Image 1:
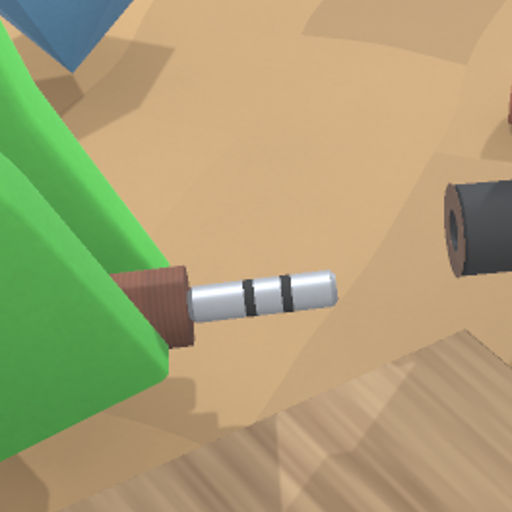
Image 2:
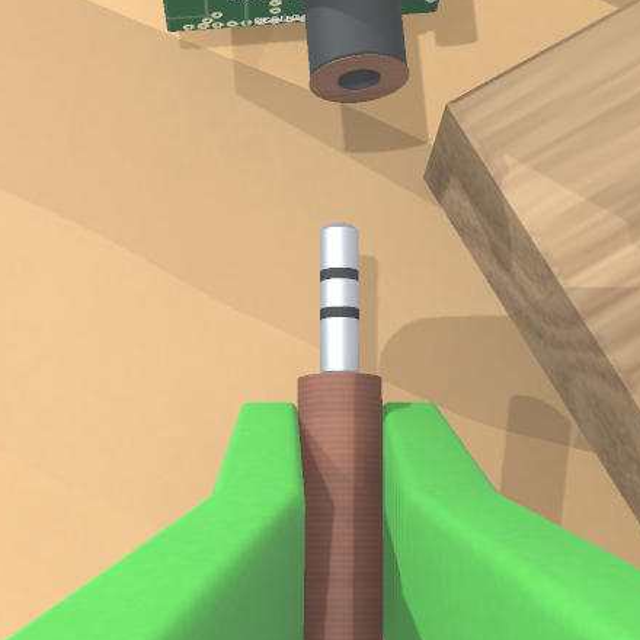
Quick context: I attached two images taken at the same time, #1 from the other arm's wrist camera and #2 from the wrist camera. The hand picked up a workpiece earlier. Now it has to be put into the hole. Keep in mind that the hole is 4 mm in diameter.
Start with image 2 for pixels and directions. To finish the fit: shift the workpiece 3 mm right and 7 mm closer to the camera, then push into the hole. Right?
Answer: No. Swing the workpiece's rear end 5 degrees right and 5 degrees closer to the camera, pivoting on its leading end. Then make that move, and guide it straight in.
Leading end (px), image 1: (336, 287)
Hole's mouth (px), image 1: (454, 230)
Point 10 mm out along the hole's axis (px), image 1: (346, 240)
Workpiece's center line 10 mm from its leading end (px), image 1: (231, 300)
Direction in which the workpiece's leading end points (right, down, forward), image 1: [0.99, -0.12, 0.03]
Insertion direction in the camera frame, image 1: [0.99, -0.09, 0.15]
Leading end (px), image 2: (339, 226)
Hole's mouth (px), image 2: (359, 79)
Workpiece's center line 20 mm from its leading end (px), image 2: (339, 444)
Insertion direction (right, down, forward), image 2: [-0.08, -0.99, 0.15]
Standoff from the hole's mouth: 11 mm
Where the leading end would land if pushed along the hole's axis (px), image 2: (329, 117)
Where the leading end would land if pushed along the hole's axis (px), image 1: (446, 277)
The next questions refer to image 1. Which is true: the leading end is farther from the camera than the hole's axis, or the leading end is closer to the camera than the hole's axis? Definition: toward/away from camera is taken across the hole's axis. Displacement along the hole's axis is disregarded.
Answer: Farther
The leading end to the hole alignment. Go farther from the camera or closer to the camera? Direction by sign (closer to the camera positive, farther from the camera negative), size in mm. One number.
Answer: 6
